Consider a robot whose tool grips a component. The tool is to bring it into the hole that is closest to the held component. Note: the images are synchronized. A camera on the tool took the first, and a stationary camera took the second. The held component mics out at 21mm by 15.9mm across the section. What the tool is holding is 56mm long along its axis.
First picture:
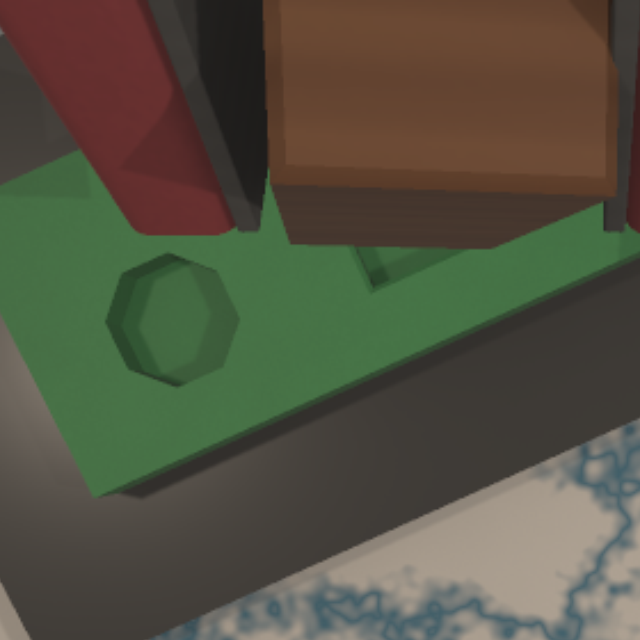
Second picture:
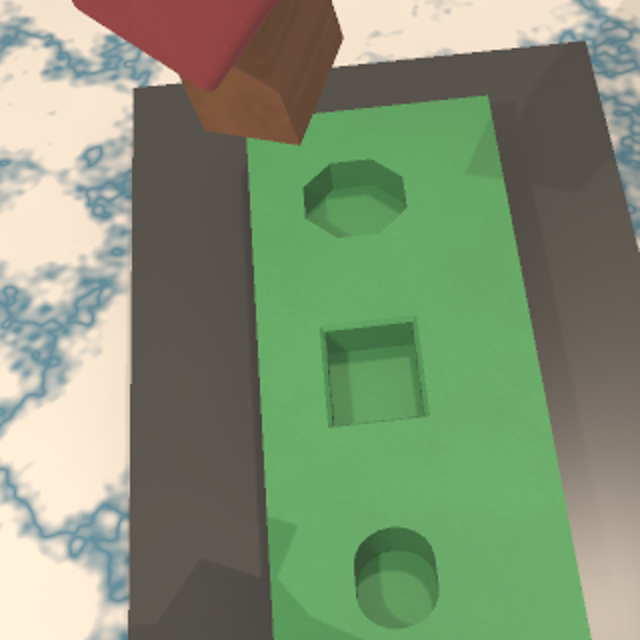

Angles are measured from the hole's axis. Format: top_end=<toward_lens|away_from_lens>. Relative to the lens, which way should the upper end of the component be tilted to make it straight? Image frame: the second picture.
top_end=away_from_lens
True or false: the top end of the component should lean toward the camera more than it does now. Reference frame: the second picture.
False
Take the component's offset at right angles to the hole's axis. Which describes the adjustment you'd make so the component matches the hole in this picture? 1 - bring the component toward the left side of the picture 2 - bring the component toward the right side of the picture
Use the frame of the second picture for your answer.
2
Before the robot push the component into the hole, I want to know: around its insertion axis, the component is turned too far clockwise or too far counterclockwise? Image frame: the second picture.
Too far clockwise
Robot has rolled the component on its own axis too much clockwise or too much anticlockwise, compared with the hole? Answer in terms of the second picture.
clockwise
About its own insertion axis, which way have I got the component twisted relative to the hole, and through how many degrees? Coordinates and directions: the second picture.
Clockwise, through 24 degrees.
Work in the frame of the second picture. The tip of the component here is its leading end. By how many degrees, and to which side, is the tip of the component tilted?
8° to the right
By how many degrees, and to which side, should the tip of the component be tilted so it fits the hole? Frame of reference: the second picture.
8° to the left
